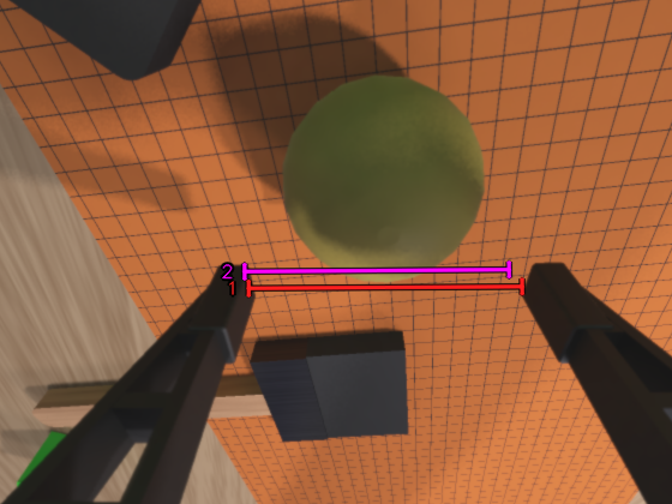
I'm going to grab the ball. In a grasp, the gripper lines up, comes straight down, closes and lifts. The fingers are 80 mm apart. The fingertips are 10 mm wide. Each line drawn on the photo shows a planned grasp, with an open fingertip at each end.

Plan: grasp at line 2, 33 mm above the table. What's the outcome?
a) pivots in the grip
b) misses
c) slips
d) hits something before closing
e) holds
c
